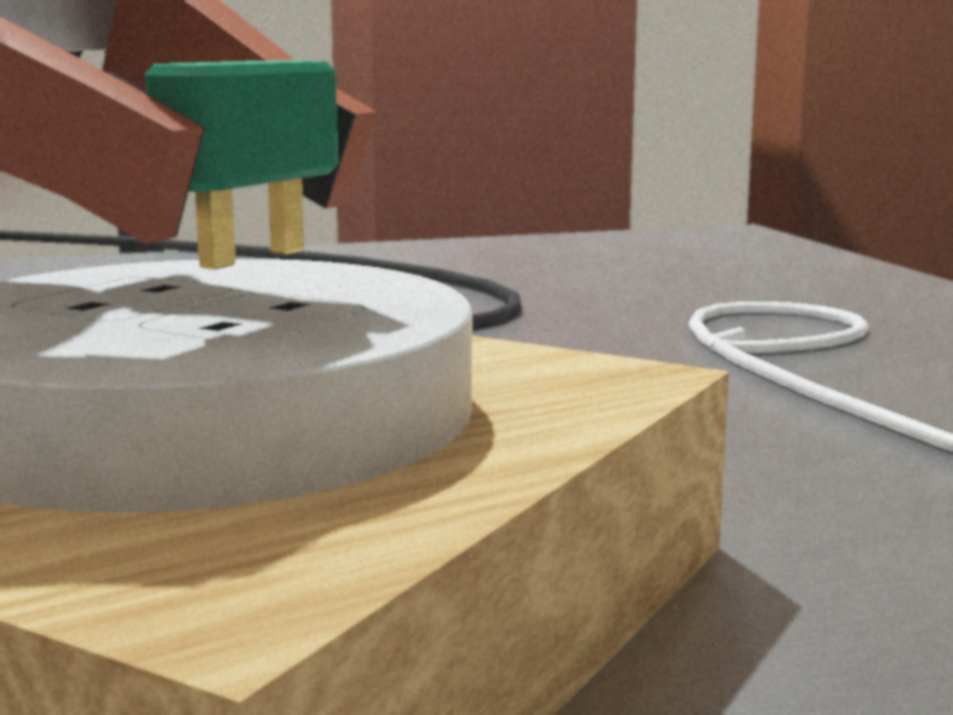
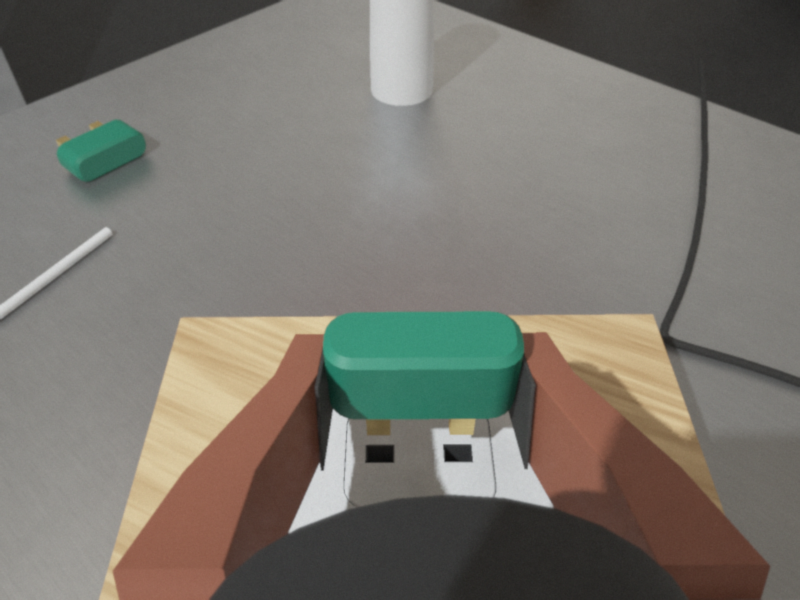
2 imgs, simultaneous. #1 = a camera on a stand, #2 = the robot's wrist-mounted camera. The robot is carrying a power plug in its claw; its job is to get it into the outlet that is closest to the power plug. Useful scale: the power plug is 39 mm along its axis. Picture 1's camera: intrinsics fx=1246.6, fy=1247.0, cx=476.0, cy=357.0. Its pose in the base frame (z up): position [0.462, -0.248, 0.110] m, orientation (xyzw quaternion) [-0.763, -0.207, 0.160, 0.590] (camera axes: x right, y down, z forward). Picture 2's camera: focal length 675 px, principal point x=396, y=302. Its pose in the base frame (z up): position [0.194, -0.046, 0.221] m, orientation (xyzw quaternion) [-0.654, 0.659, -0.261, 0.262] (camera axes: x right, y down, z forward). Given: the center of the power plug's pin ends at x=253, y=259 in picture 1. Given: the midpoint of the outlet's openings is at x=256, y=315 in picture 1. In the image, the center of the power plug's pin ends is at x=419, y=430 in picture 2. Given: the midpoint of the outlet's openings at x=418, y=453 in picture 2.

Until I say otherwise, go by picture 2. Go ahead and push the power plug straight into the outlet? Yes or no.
Yes. It's lined up and straight, so slide it straight in.
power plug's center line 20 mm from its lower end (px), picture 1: x=249, y=161
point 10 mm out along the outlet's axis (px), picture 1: x=254, y=268
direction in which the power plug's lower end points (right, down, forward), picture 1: [0.00, 0.97, 0.25]
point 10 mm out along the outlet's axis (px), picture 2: x=419, y=434
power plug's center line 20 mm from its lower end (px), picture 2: x=421, y=385
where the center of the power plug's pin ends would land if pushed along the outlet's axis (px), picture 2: x=418, y=453
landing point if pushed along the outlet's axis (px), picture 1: x=256, y=315
